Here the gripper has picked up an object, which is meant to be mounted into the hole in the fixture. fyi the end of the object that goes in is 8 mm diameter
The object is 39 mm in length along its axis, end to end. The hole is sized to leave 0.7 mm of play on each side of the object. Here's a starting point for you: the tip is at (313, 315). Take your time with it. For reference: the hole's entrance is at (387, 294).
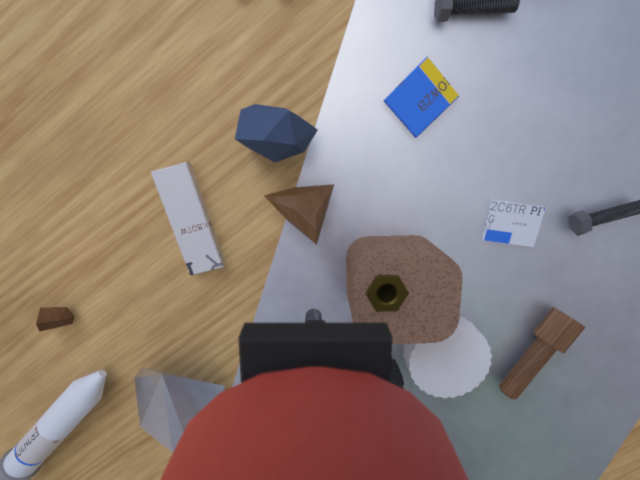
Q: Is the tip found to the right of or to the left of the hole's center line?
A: left
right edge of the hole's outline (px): (397, 292)
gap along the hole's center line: 1 mm

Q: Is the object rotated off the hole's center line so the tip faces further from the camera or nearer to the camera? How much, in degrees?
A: Unclear from this view: somewhere between 21.0 degrees nearer and 14.0 degrees further. A closer look or another angle would help.
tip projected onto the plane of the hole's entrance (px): (313, 314)
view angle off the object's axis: 24.8 degrees

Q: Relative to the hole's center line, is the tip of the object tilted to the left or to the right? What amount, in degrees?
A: Unclear from this view: probably between 18.0 degrees left and 16.0 degrees right. I'd look again from closer, or from another side.
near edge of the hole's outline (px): (385, 285)
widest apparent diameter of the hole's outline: 20 px
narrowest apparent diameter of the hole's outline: 18 px

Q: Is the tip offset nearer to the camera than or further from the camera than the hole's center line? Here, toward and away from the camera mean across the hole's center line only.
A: further
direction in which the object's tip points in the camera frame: [-0.02, -0.27, 0.96]
